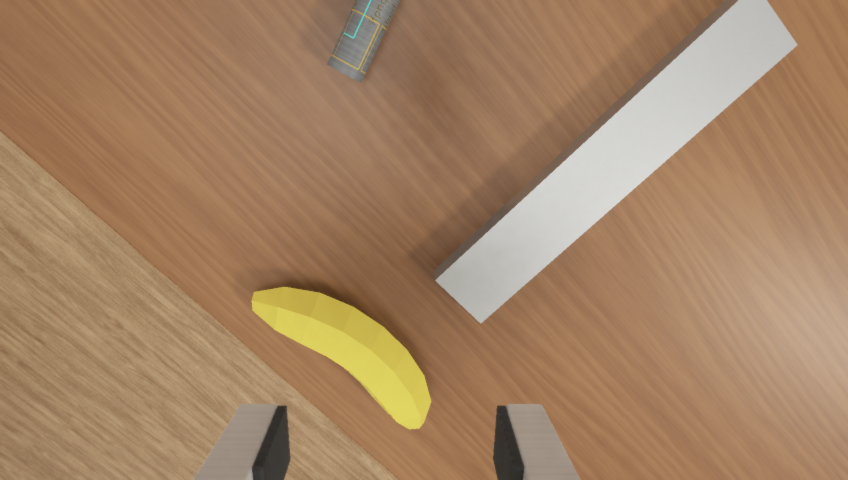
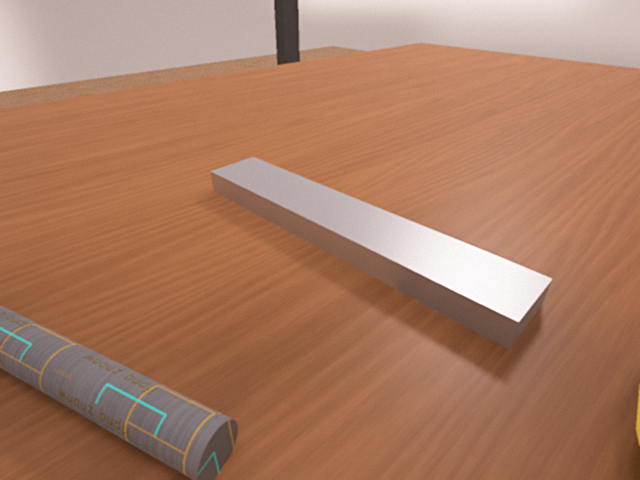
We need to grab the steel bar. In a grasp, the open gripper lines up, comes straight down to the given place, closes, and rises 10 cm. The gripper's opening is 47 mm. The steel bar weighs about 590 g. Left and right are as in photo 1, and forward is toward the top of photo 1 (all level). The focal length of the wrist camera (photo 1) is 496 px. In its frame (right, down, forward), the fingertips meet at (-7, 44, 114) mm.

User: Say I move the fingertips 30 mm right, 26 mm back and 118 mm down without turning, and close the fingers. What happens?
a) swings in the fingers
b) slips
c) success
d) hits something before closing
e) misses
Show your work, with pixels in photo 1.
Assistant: Open fingertips: (416, 311) and (515, 312)
Their height above the table: 18 mm
Way in: clear.
Between the pads: nothing. They close 4 mm short of it.
Answer: e
